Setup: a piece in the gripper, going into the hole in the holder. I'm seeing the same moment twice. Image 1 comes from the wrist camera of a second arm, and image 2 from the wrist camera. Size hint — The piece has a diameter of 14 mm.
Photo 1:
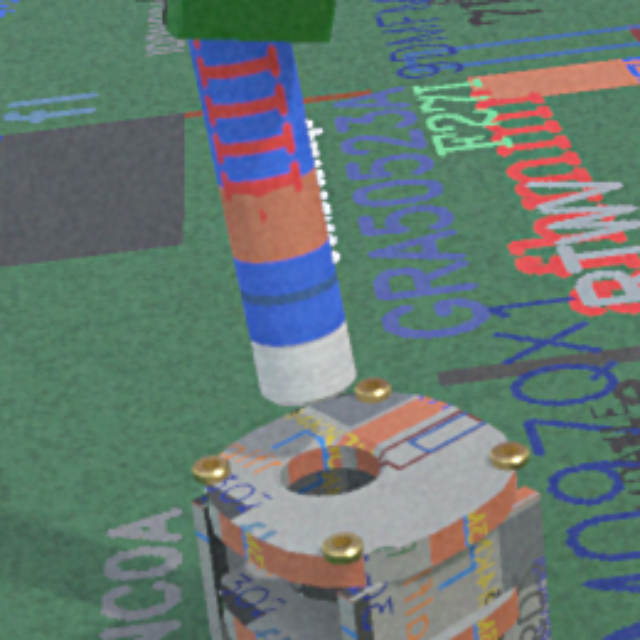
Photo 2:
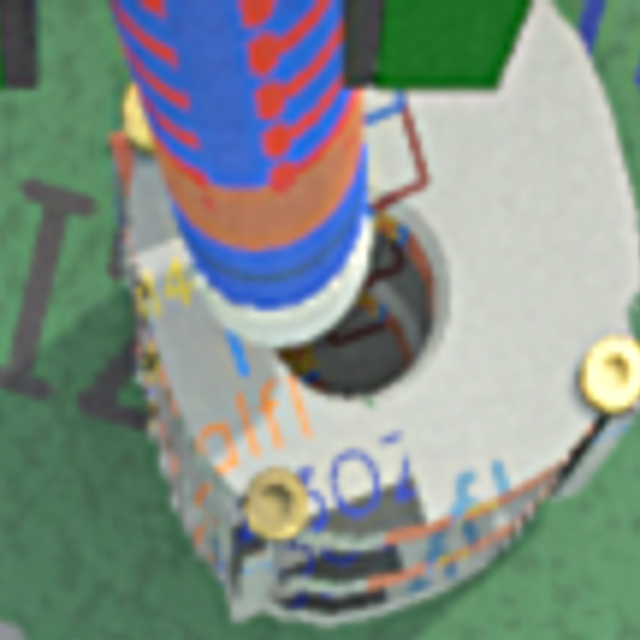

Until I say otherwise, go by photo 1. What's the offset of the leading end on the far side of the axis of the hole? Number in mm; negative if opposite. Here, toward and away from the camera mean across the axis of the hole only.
6.2

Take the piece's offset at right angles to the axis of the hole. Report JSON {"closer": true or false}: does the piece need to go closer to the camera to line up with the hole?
{"closer": true}

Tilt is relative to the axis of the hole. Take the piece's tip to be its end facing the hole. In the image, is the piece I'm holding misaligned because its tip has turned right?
Yes

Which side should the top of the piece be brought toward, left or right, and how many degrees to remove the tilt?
Right, 4°

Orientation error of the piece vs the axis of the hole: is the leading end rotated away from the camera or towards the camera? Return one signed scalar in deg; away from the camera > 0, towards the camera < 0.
-5

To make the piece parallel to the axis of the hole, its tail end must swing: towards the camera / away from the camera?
towards
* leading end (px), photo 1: (309,388)
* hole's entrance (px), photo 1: (329,465)
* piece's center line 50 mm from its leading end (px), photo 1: (243,57)
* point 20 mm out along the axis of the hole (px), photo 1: (314,340)
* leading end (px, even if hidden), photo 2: (280,248)
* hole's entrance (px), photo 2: (351,298)
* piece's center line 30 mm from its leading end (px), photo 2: (251,78)
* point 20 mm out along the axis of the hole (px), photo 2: (375,192)
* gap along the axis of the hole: 9.4 mm
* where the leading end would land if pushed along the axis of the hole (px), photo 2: (274,294)
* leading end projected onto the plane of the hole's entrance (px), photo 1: (316,444)
